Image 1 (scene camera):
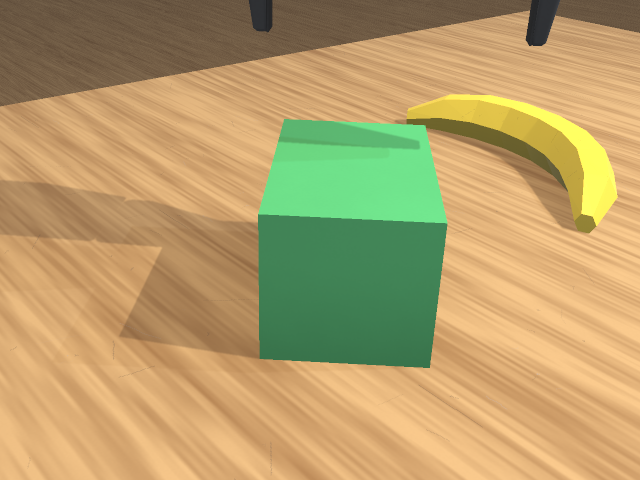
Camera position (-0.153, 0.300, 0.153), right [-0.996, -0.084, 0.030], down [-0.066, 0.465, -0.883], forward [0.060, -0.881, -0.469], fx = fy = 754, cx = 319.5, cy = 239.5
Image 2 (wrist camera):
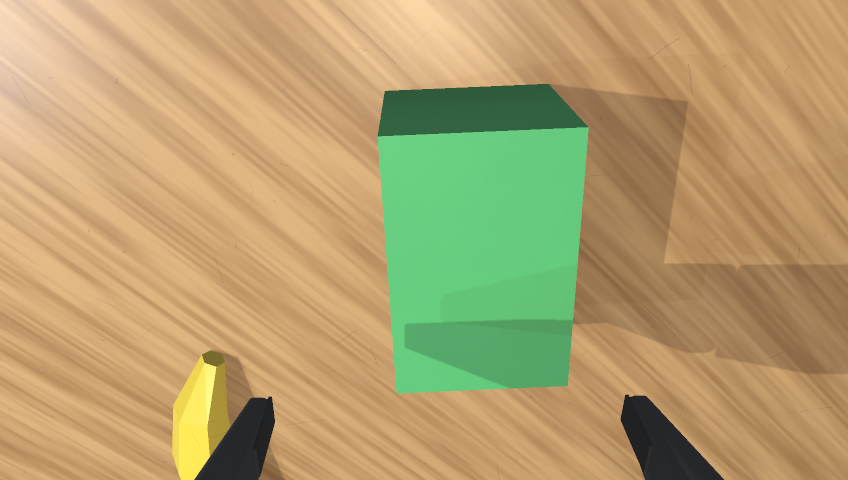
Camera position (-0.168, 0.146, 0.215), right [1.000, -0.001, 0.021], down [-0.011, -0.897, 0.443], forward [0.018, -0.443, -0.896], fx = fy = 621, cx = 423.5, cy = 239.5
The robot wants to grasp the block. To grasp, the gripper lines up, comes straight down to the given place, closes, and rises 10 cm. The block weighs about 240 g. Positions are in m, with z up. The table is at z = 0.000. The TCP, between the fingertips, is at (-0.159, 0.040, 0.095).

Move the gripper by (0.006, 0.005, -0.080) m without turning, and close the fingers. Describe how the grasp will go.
It's held firmly, and lifts cleanly.

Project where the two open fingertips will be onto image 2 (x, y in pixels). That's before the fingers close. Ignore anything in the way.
(333, 244) and (574, 244)
